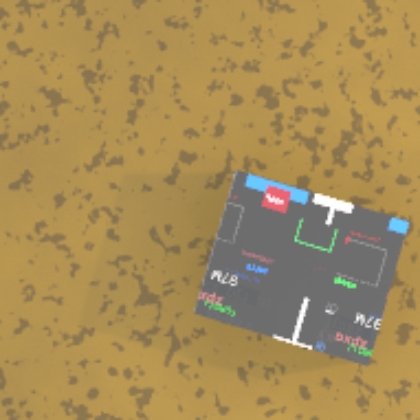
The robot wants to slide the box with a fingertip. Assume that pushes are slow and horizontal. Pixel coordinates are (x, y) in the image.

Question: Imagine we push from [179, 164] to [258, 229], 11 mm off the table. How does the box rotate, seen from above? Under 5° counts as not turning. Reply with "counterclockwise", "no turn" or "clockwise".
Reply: no turn
